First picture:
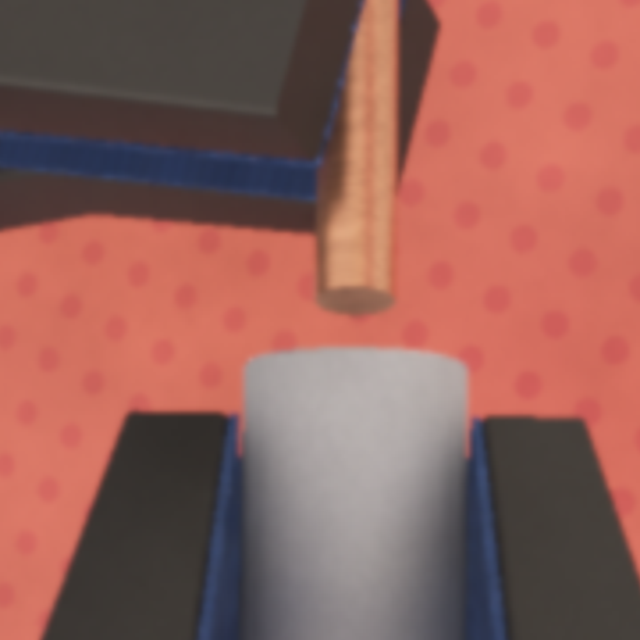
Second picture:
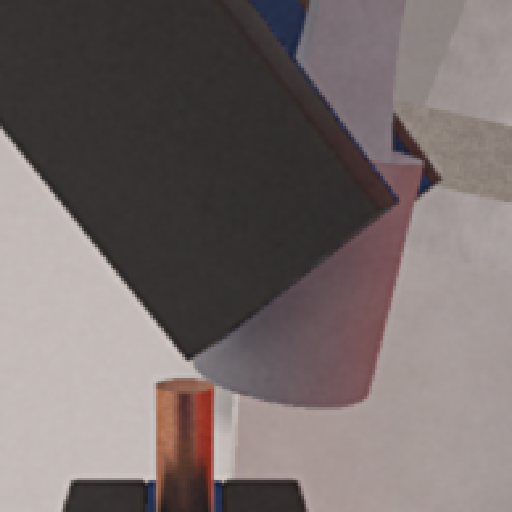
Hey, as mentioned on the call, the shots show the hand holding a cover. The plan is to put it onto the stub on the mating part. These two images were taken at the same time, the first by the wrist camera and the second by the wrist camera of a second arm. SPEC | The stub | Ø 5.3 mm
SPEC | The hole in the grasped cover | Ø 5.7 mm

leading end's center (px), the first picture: [355, 365]
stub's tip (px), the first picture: [355, 301]
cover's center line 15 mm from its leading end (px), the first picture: [352, 582]
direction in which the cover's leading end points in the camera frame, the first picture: [0.02, -0.99, 0.14]
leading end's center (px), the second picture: [279, 377]
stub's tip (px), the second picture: [184, 385]
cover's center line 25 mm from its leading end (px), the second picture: [340, 75]
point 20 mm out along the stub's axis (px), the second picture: [184, 153]
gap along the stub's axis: 1.4 mm
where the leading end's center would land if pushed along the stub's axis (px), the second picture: [279, 393]
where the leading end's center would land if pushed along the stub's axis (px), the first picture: [356, 345]
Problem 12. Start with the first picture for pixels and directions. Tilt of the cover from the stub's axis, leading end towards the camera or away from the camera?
towards
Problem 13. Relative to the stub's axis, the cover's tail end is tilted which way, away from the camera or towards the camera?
away
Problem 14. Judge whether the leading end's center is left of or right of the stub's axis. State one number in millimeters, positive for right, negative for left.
0.1
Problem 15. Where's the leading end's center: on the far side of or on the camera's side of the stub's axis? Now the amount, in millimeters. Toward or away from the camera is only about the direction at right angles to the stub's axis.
far side, 8.7 mm
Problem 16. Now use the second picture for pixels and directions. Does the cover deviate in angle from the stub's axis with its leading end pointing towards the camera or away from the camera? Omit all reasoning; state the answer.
away
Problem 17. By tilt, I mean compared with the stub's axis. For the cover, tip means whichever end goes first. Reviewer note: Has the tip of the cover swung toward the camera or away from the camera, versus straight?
The tip has swung 3° away from the camera.
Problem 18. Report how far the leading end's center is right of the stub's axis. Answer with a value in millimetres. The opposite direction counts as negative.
8.3
